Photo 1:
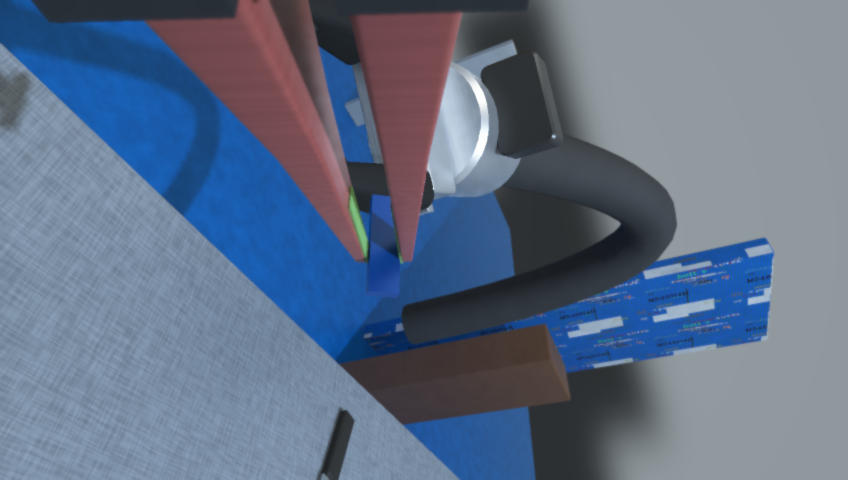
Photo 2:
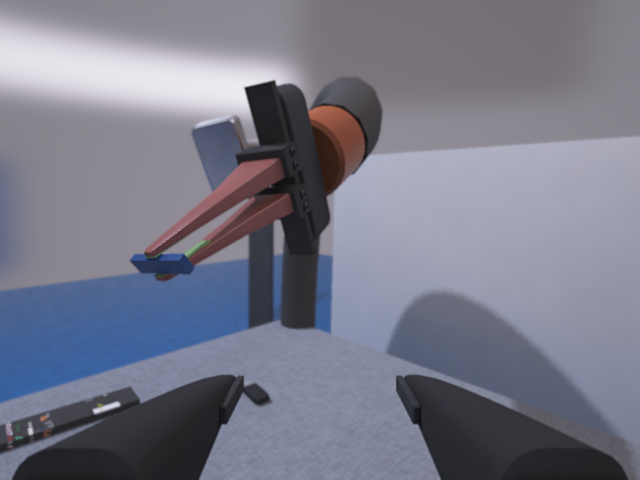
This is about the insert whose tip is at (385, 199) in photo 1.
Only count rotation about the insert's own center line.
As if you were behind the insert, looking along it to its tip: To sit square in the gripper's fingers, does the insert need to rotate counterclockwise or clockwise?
Counterclockwise

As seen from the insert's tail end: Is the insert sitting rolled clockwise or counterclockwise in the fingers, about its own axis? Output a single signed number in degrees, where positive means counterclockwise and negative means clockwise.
-17

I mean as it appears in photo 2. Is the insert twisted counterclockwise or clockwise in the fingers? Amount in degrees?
Counterclockwise, 17 degrees

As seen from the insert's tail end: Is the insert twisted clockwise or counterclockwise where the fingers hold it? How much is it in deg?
Clockwise, 17 degrees
